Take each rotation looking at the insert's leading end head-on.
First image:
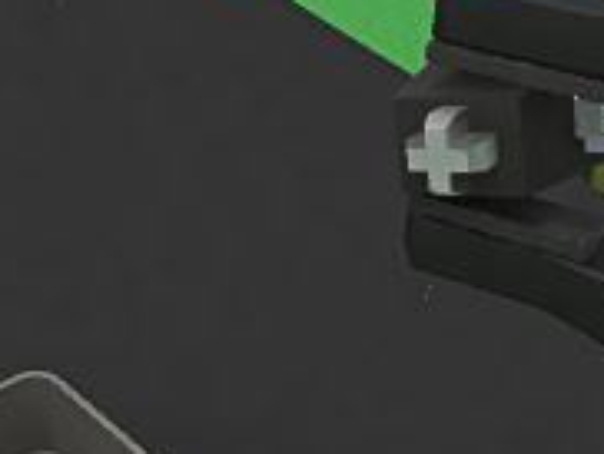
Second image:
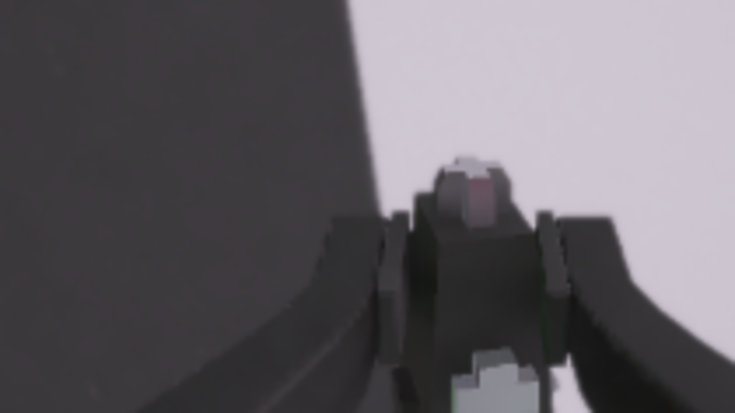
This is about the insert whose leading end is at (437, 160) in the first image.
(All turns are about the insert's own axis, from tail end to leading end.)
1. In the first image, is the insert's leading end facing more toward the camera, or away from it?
Toward
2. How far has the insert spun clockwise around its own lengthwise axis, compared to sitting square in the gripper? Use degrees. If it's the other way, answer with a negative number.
-14
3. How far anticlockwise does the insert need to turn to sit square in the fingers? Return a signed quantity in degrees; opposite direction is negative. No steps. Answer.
-14
